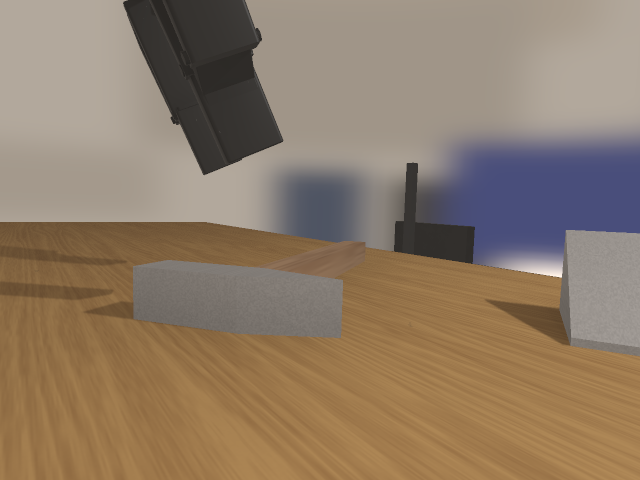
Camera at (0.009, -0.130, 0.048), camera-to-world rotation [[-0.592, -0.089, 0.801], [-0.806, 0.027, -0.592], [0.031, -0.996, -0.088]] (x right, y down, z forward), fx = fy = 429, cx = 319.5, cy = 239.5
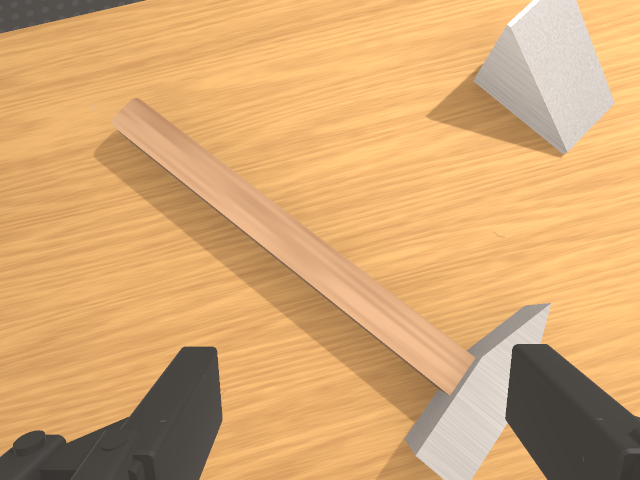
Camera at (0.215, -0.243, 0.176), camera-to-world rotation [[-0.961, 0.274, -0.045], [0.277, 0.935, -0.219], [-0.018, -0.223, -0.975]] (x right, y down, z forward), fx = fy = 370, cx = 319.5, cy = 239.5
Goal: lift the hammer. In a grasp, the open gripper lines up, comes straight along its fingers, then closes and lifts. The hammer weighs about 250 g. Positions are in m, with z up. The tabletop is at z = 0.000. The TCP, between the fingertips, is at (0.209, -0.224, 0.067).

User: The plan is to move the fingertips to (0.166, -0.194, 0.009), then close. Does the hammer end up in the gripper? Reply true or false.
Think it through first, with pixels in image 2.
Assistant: Open fingertips: (375, 407) and (568, 406)
Their height above the table: 0.009 m
Way in: clear.
The fingers overlap it by 0.018 m from their tips.
Width at the pads: 0.044 m
Once gripped, the pads press on it head-on.
Weight: about 250 g
Center of mass: (445, 371)
The pads can hold that.
Answer: true

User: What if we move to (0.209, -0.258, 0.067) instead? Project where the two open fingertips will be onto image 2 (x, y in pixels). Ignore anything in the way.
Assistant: (195, 270) and (463, 267)
